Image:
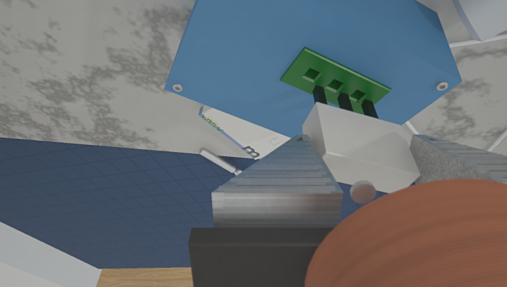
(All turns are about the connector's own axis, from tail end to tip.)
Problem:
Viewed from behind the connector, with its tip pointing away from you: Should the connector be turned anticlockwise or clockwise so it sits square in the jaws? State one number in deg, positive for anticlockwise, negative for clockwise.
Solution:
19
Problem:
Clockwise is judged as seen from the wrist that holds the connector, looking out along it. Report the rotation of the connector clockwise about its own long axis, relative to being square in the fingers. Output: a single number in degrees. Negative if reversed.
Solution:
19
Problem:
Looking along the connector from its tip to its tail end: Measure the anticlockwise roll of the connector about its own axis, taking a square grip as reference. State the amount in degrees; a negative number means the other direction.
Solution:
19
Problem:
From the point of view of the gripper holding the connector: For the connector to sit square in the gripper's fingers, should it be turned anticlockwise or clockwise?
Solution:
Anticlockwise
